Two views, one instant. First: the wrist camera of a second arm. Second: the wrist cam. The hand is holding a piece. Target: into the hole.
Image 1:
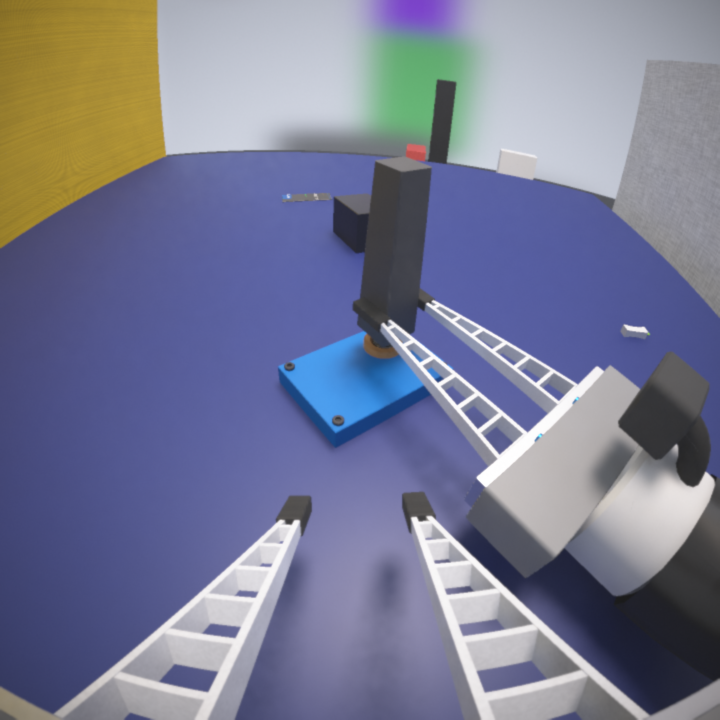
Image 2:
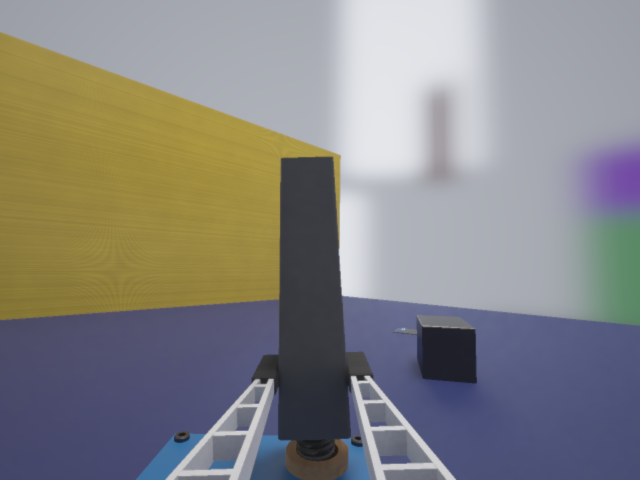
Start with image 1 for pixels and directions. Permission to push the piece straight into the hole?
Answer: Not yet. Swing the piece's tail end 4.1 degrees away from the viewer, pivoting on its tip. Shift the piece 0.6 mm to the left and 1.6 mm away from the viewer. Then slide it straight in.
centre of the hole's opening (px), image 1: [383, 340]
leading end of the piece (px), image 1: [384, 341]
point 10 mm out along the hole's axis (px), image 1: [384, 327]
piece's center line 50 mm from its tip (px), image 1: [391, 275]
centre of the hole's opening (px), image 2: [317, 448]
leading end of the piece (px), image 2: [315, 449]
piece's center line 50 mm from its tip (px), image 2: [312, 325]
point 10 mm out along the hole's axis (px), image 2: [317, 423]
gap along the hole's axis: 0.6 mm
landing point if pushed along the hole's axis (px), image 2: [315, 451]
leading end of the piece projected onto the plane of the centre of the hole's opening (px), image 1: [384, 341]
